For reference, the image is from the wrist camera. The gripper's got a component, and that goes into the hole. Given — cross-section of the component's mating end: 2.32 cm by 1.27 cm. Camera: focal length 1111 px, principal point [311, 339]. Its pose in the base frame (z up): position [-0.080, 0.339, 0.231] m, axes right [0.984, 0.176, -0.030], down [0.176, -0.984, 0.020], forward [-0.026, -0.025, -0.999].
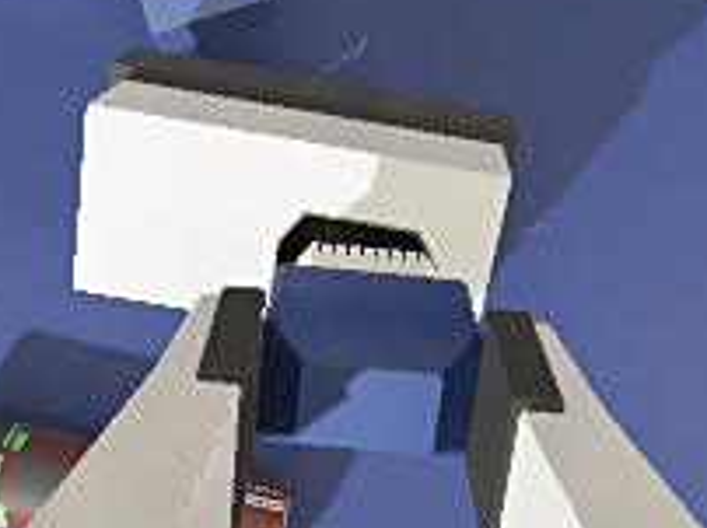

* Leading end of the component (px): [364, 288]
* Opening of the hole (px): [354, 264]
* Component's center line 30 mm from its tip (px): [367, 375]
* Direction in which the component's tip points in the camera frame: [0.03, -0.39, 0.92]
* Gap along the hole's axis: 4 mm
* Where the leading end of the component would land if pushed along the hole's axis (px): [365, 279]
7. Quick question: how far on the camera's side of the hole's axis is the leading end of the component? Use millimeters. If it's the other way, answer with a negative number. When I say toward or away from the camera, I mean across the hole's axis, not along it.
-2
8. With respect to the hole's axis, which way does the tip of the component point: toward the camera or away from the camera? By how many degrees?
0 deg
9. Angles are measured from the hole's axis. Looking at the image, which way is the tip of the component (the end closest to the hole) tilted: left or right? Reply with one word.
left
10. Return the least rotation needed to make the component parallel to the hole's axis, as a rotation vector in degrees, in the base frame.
[0, -3, -1]
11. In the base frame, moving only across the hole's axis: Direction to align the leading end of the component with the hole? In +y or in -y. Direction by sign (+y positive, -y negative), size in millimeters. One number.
+2
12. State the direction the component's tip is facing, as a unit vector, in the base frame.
[-0.06, 0.37, -0.93]
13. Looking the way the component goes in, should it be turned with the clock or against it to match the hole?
With it
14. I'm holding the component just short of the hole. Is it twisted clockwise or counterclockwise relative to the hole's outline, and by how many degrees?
Counterclockwise, 4 degrees.
